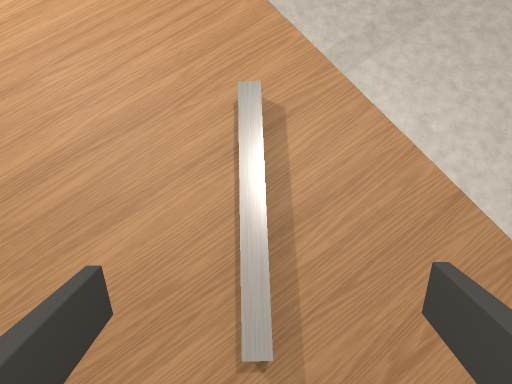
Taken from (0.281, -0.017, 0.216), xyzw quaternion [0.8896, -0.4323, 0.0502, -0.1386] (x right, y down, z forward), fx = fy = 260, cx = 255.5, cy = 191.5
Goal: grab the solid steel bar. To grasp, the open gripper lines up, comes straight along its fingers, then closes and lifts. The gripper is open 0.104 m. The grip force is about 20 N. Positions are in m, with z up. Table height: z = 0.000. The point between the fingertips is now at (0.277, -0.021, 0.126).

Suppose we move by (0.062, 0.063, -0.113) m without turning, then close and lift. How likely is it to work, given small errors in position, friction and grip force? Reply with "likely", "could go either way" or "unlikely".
likely

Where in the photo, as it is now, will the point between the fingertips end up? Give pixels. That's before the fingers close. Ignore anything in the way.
(249, 169)

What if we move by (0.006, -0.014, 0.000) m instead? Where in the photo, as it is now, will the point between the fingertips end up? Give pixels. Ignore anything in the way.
(311, 303)

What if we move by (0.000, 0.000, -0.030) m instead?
(264, 285)

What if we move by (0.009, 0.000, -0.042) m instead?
(276, 267)
